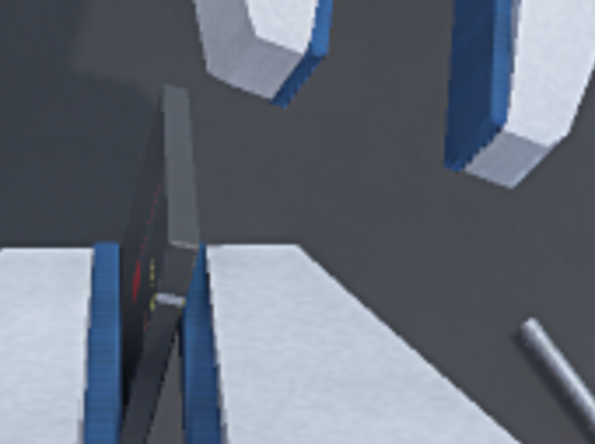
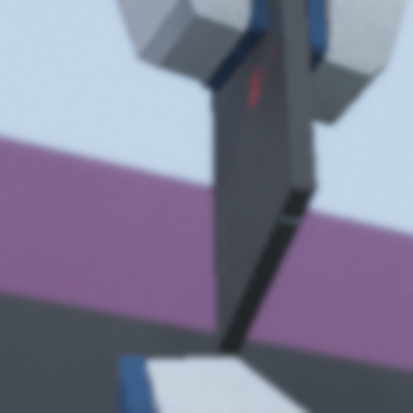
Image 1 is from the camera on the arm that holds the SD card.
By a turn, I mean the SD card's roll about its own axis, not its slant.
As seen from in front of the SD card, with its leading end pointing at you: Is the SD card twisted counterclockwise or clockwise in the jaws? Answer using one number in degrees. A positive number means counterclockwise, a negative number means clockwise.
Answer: 14
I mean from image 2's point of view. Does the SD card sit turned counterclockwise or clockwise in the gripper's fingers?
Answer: counterclockwise
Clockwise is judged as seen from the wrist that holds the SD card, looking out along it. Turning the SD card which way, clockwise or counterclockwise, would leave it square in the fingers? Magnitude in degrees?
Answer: counterclockwise, 14°
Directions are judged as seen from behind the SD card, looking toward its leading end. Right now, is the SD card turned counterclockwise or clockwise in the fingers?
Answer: clockwise
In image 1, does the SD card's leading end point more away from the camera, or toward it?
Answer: away
